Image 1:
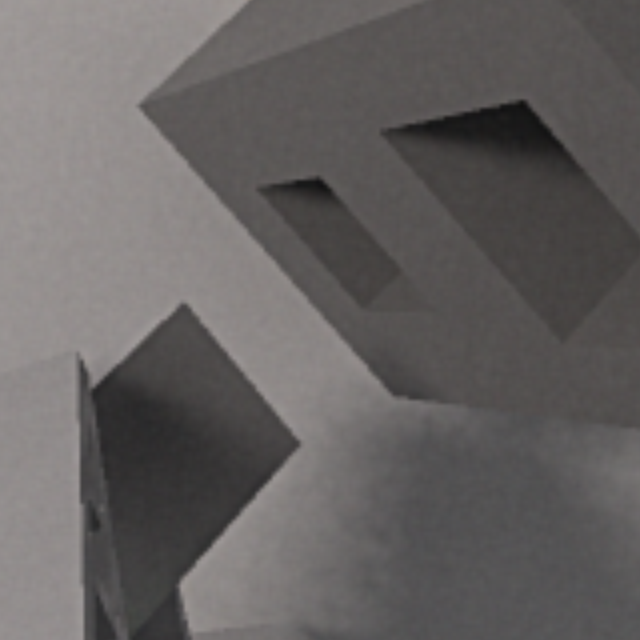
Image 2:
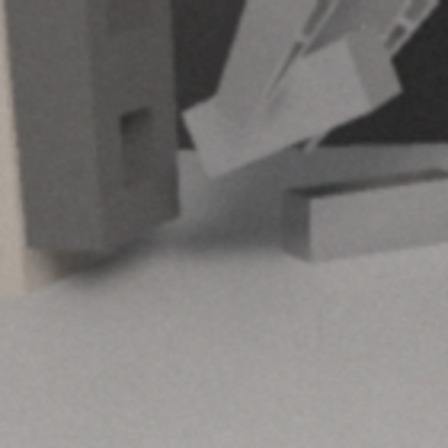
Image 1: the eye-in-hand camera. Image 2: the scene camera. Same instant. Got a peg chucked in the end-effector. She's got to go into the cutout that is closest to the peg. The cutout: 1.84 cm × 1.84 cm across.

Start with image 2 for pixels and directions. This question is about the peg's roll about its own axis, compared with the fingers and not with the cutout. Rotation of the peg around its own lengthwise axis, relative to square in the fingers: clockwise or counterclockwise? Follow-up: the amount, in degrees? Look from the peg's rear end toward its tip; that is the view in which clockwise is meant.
Counterclockwise, 28°
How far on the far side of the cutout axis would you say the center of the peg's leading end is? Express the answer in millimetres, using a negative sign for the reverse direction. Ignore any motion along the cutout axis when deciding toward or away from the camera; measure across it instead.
-1.5
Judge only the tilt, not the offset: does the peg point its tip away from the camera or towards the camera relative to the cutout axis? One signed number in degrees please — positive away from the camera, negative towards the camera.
+10
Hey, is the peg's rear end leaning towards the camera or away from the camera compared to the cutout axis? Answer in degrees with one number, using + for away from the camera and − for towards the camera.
-10
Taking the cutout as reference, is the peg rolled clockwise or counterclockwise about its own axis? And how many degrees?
Counterclockwise, 6°
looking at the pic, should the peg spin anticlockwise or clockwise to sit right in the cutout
clockwise
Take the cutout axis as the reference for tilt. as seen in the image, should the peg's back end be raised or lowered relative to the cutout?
it should be lowered.
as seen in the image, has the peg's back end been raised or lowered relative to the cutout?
it's been raised.
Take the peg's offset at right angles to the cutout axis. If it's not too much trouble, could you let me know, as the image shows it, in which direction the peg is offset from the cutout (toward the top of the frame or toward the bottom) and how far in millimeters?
Toward the top of the frame, 2.7 mm
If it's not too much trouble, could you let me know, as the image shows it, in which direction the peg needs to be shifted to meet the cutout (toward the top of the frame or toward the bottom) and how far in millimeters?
Toward the bottom of the frame, 2.7 mm
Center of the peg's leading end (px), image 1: [197, 396]
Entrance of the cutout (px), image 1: [343, 247]
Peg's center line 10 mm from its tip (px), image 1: [134, 460]
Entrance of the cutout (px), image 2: [138, 146]
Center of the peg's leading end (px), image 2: [212, 136]
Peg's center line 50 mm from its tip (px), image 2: [373, 65]
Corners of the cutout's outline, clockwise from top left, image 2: [119, 115], [151, 104], [155, 176], [124, 188]
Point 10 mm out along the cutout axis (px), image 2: [171, 147]
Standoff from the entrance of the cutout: 22.7 mm
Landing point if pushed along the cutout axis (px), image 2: [135, 135]
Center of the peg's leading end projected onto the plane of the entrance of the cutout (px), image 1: [348, 239]
